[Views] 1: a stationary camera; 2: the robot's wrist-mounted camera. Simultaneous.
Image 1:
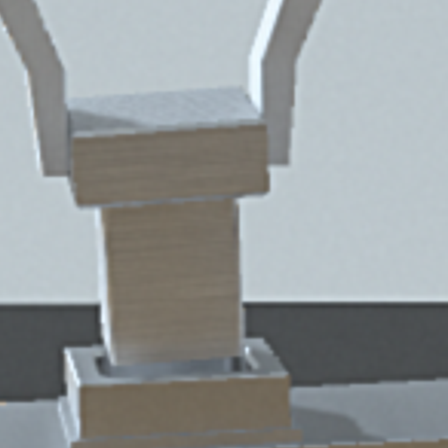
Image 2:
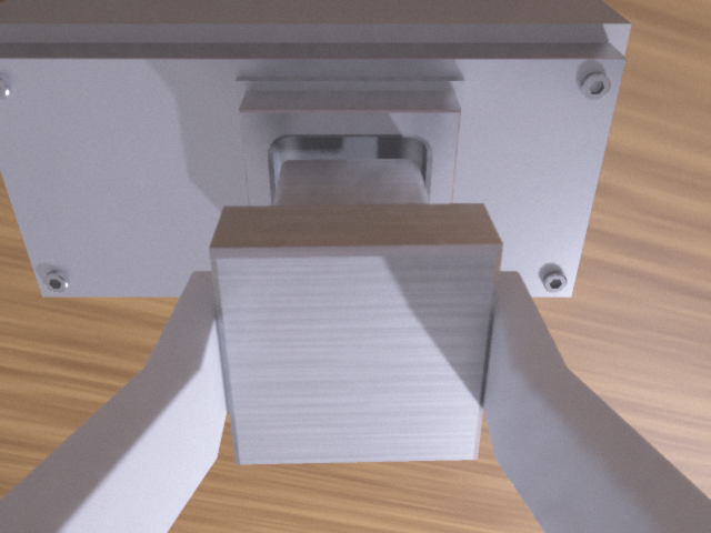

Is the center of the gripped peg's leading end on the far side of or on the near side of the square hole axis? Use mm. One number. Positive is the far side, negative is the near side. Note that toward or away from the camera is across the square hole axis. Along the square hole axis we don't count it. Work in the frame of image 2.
1.5
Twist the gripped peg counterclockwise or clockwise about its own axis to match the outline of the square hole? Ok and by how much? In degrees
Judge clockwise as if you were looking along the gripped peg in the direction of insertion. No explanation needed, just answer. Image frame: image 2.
0°
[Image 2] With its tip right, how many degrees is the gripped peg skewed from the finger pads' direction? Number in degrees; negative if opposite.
-2
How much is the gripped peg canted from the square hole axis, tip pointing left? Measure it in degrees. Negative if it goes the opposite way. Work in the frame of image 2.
1
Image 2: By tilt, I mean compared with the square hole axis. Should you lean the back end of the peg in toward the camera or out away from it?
away
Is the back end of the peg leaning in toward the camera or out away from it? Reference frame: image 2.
toward
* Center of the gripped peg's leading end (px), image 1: (172, 343)
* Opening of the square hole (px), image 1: (173, 360)
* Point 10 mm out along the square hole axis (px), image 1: (171, 312)
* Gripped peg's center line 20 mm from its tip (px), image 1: (167, 250)
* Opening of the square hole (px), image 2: (350, 208)
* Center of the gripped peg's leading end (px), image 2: (350, 222)
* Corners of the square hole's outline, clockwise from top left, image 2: (271, 139), (428, 139), (420, 269), (281, 269)
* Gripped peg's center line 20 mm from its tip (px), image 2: (352, 269)
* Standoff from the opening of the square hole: 3.2 mm
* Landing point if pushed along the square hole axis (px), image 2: (350, 214)
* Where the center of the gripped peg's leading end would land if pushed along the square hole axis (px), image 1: (173, 358)
